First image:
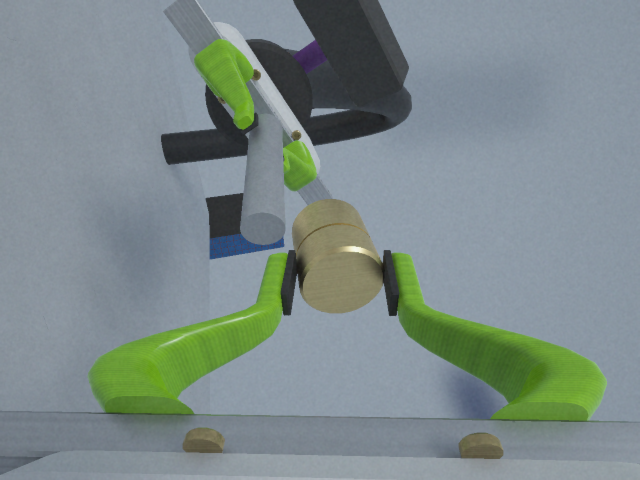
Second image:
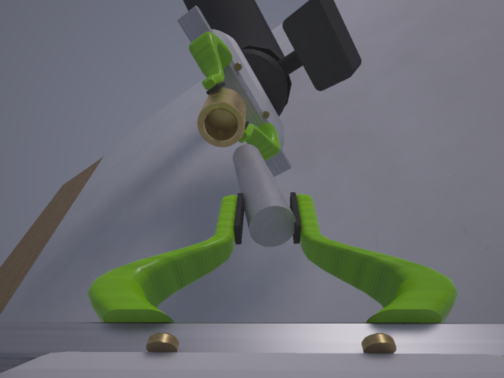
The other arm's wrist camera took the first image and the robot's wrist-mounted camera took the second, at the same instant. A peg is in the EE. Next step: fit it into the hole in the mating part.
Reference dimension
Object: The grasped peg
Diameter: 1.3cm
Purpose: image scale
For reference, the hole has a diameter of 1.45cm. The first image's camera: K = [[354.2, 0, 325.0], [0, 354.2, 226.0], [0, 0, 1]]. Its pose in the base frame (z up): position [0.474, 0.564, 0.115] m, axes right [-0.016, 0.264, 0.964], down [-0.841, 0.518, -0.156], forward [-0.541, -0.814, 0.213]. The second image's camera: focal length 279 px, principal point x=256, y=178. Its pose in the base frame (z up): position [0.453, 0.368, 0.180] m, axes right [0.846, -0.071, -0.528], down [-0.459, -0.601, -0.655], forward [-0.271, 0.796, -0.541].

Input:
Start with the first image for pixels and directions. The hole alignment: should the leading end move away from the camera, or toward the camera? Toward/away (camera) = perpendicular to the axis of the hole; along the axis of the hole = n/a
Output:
away
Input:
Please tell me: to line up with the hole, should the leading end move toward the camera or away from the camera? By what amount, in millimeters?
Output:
away, 3 mm
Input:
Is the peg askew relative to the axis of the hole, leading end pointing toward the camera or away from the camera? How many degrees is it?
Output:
away, 11 degrees
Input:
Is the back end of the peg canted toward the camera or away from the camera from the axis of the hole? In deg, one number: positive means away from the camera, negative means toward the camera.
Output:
-11
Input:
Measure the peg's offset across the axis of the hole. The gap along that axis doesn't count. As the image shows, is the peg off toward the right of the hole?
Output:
No
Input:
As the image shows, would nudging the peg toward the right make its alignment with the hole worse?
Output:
No
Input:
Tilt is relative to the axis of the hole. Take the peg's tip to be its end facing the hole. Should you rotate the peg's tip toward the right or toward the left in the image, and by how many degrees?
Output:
Toward the right, 4°
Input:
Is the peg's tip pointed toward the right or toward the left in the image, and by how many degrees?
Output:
Toward the left, 4°
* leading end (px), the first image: x=263, y=229
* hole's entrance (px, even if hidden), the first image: x=327, y=229
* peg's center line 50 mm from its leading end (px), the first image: x=265, y=139
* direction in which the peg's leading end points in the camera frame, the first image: [0.10, 0.69, -0.71]
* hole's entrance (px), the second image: x=220, y=125
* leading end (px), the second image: x=246, y=157
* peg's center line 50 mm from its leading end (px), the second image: x=266, y=210
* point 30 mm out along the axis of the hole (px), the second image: x=212, y=157
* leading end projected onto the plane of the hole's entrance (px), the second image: x=246, y=156
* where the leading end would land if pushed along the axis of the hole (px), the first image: x=263, y=232
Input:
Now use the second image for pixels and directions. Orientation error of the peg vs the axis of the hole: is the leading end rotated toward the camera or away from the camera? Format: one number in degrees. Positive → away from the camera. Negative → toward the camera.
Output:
+10
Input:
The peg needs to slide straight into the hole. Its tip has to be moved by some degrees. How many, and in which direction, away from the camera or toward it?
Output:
10 degrees, toward the camera.
